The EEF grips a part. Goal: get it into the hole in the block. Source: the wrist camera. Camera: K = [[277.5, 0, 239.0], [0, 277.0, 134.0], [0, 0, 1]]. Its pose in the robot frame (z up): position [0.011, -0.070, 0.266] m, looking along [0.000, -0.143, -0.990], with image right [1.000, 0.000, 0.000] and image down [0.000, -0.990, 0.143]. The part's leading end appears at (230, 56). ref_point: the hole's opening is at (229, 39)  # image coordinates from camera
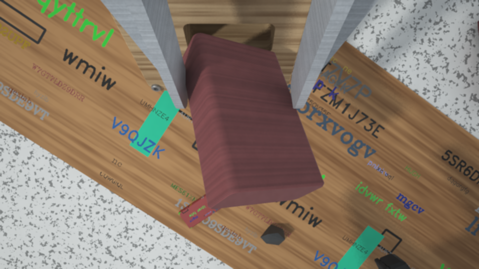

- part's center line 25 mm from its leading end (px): (241, 97)
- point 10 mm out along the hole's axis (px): (229, 54)
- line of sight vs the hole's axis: 47 deg
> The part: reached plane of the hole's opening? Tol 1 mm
no
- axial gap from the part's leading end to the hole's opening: 14 mm
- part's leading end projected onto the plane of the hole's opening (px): (230, 34)
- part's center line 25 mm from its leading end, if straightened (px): (229, 99)
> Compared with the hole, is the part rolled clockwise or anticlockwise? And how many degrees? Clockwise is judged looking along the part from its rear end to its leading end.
30 deg clockwise
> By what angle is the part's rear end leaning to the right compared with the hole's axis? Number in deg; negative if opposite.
13
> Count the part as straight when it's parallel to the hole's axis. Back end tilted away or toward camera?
toward
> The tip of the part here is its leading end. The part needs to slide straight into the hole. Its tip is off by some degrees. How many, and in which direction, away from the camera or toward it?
2 degrees, away from the camera.
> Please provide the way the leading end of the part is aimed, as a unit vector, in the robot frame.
[-0.23, 0.81, -0.55]
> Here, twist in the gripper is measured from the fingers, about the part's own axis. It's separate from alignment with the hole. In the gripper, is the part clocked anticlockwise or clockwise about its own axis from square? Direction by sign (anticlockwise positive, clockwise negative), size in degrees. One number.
-30
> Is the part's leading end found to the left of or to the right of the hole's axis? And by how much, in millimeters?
0 mm
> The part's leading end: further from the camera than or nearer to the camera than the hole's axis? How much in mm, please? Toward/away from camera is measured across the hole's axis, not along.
3 mm nearer
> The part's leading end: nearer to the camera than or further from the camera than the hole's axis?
nearer
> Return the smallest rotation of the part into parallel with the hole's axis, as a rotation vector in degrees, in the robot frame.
[2, -7, -11]
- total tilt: 13 deg
